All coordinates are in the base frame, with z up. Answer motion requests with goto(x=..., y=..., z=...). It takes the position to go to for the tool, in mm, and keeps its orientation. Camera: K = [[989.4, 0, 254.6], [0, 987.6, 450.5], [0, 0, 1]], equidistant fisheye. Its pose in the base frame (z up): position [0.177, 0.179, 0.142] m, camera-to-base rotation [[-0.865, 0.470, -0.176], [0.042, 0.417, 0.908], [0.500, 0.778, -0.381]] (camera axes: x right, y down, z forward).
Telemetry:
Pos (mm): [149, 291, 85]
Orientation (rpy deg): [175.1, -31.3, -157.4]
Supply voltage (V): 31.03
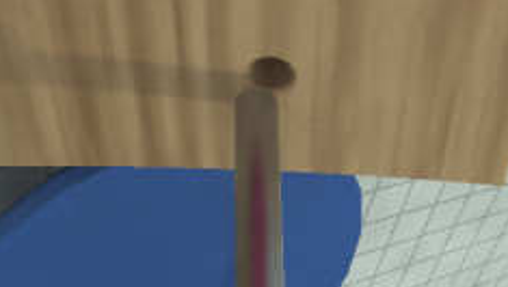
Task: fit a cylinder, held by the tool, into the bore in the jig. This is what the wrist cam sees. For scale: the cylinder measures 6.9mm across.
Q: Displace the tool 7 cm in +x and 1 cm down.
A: goto(x=219, y=291, z=75)
